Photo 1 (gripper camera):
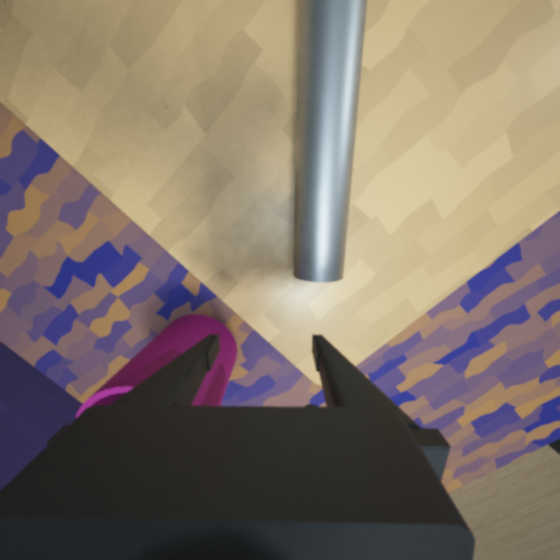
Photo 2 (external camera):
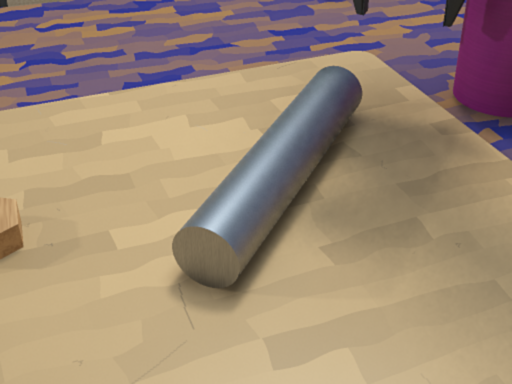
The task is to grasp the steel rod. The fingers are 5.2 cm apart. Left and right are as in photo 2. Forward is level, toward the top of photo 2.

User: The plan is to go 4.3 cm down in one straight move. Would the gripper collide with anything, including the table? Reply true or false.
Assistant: false
